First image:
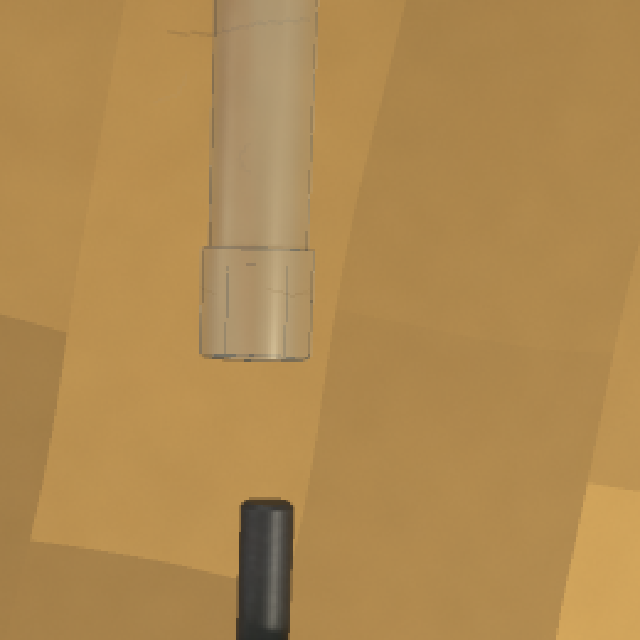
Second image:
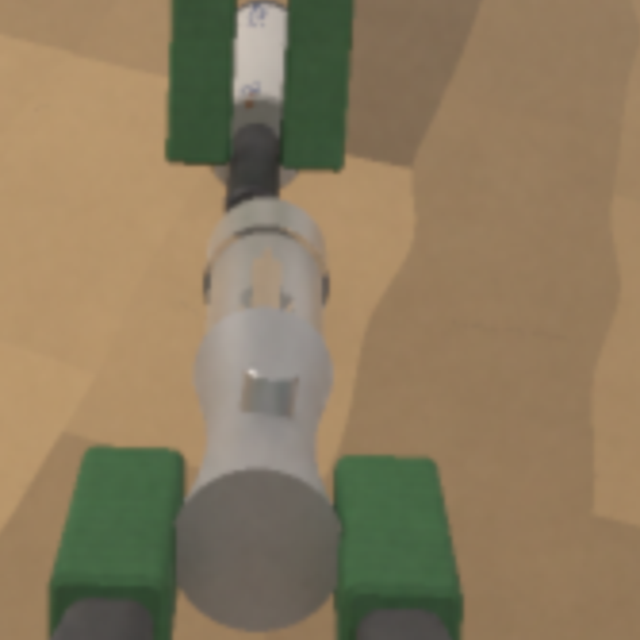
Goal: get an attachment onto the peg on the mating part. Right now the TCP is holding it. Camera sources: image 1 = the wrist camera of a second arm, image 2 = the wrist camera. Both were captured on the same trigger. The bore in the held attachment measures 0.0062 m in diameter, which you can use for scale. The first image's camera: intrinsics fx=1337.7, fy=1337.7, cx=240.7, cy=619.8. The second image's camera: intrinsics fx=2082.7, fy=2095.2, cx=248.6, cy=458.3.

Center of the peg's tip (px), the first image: (267, 501)
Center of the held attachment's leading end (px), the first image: (254, 358)
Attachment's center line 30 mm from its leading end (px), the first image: (264, 47)
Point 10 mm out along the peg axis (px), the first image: (270, 406)
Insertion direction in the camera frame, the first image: [-0.03, 0.97, 0.25]
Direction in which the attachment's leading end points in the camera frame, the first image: [-0.03, 0.97, 0.25]
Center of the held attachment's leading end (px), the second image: (267, 256)
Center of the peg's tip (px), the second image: (251, 214)
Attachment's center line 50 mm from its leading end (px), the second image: (261, 428)
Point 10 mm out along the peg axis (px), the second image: (249, 238)
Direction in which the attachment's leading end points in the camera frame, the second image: [0.02, -0.34, 0.94]
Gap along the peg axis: 15 mm
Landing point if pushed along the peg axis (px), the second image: (268, 219)
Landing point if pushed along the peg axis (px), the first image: (250, 500)

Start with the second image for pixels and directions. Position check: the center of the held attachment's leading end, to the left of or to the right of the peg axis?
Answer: Right

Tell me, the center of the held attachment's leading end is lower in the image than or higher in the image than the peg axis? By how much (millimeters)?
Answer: Lower, 1 mm
